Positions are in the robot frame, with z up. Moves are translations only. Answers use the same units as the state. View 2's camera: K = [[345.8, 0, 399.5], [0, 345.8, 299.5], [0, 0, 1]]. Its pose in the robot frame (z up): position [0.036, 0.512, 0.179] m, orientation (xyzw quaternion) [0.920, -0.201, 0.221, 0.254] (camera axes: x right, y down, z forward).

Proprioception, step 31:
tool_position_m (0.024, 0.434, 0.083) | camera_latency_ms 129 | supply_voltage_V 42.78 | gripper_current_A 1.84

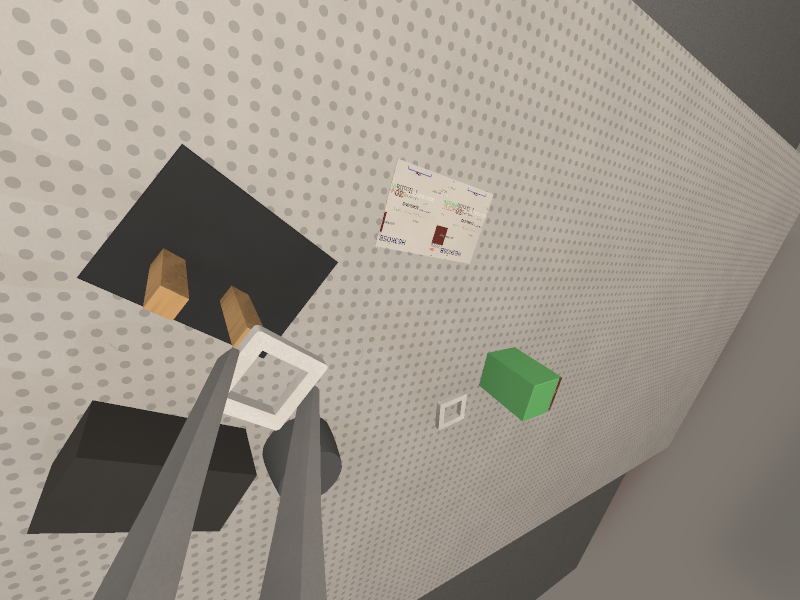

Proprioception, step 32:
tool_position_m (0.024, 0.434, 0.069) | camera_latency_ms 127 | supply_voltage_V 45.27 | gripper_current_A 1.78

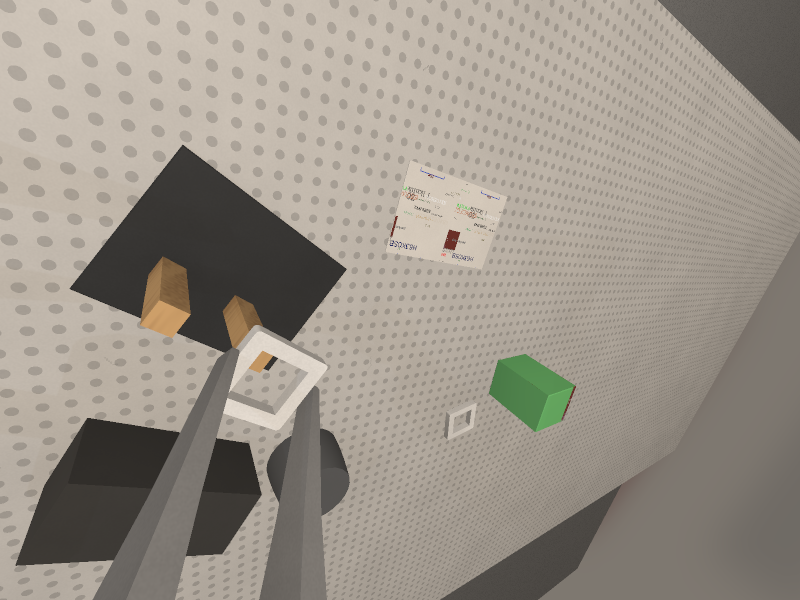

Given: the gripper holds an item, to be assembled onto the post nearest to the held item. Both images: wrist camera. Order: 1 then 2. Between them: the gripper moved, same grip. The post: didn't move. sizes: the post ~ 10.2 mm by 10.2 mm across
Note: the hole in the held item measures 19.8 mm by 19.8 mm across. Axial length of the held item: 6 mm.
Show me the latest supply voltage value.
45.27 V
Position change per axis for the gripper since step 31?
(0.000, 0.000, -0.014)
